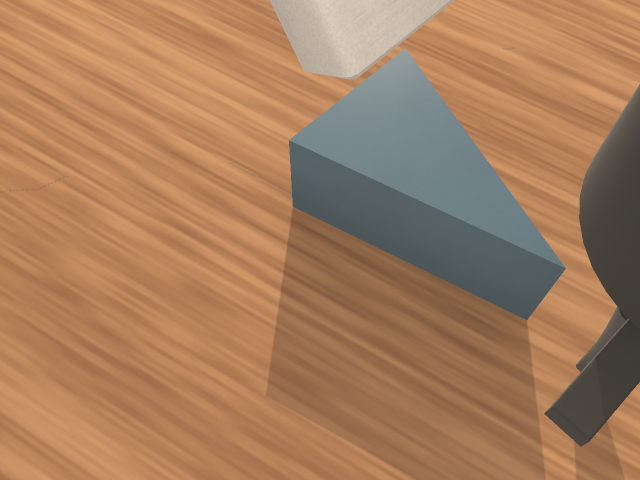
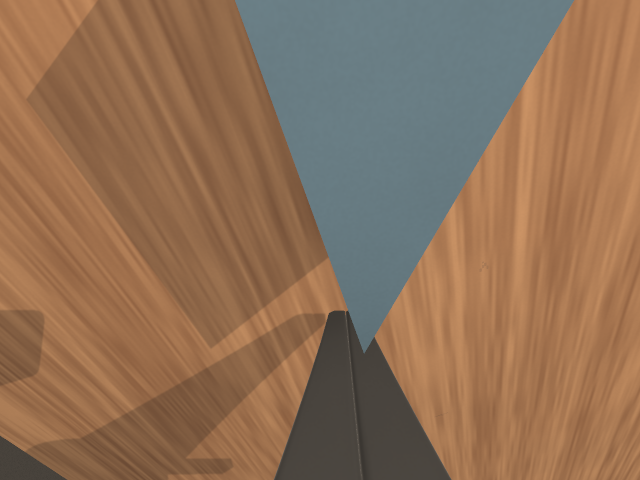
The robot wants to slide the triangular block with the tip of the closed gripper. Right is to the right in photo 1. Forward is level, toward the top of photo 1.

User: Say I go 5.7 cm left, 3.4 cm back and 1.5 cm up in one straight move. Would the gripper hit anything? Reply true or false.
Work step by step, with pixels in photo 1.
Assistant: Path of the gripper's tip: [590, 360] to [432, 459]
Height above the table: 1.0 cm to 2.5 cm
Nothing is in the way.
Answer: false
